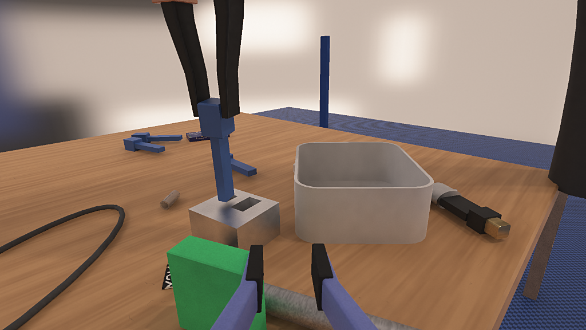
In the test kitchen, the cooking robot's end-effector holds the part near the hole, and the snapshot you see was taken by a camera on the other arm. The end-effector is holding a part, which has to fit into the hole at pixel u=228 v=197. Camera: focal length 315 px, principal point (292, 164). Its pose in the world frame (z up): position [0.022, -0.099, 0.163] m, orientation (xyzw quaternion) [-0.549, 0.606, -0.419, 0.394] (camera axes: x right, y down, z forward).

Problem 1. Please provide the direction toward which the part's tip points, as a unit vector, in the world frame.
[0.11, 0.00, -0.99]
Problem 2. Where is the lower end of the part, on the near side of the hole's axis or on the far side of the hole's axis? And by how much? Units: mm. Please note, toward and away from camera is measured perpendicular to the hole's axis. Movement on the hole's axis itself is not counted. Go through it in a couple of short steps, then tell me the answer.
Tip at (226, 198), hole at (228, 197)
Gap along the axis ≈ 3.2 mm
Pushed straight in, it lands at (226, 201)
Its miss has a component of 3.6 px to the near side
Scale that way ≈ 0.53 px/mm
Offset = 3.6 / 0.53 = 6.8 mm
Answer: Near side, 6.8 mm
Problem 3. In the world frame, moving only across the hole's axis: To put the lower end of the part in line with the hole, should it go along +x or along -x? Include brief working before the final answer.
Move right ≈ 1.7 mm, along [0.15, -0.99, 0.00]
Move to the far side ≈ 6.9 mm, along [0.99, 0.15, 0.00]
x: 1.7 × 0.15 + 6.9 × 0.99 = 7.1 mm
Answer: +x
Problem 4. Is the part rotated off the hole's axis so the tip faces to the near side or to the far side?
Far side
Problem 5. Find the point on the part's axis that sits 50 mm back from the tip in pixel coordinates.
(219, 139)
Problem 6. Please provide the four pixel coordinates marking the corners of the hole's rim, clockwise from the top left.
(219, 199), (230, 194), (237, 196), (226, 202)
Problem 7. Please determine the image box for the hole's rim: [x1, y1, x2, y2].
[219, 194, 237, 202]
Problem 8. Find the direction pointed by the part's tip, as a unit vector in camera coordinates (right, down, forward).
[0.01, 0.90, 0.44]
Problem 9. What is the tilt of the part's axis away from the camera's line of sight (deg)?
59°
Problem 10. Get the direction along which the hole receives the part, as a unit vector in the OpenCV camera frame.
[0.02, 0.94, 0.34]
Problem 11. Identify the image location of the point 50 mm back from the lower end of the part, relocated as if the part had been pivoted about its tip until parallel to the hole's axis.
(220, 137)
